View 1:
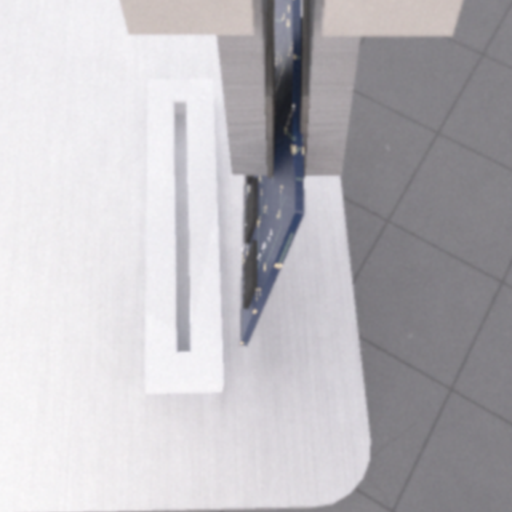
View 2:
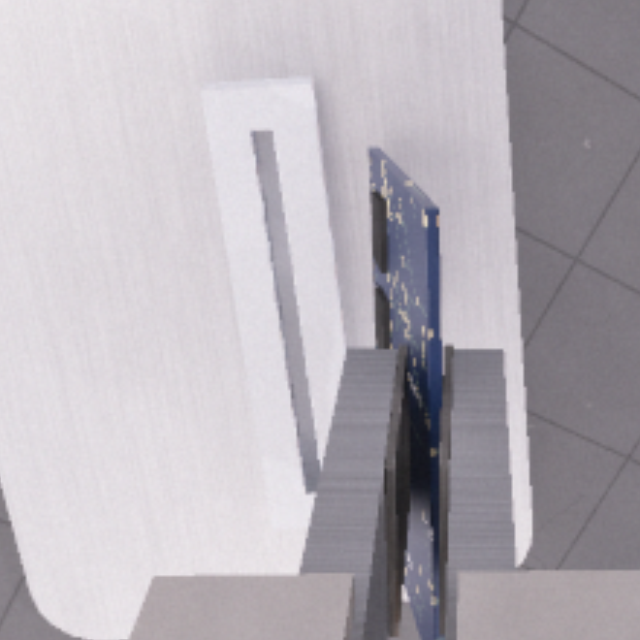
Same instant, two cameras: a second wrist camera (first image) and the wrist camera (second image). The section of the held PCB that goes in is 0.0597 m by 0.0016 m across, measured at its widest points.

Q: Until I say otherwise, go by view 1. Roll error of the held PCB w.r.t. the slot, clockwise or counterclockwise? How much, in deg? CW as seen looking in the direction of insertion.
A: clockwise, 4 deg

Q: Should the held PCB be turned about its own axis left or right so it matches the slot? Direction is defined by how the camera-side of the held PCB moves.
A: right

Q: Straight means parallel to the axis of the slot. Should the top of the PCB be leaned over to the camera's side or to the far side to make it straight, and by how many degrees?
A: To the camera's side, 5 degrees.

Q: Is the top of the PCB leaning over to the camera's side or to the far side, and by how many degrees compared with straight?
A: To the far side, 5 degrees.

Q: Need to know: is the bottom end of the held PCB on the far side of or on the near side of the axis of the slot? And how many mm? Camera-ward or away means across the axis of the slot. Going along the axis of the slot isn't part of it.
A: near side, 1 mm
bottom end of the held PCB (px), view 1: (246, 215)
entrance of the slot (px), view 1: (182, 216)
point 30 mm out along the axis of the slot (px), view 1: (183, 146)
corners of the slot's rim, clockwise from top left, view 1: (174, 100), (187, 100), (191, 351), (176, 352)
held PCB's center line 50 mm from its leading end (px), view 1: (296, 65)
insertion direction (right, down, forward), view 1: [-0.04, 0.52, 0.85]
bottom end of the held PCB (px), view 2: (380, 338)
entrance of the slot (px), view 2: (290, 323)
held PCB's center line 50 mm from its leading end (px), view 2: (435, 460)
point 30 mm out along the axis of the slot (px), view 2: (280, 402)
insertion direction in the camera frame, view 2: [-0.19, -0.38, 0.90]
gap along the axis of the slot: 5 mm
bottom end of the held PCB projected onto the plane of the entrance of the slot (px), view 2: (379, 328)
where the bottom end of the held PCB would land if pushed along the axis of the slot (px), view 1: (244, 225)
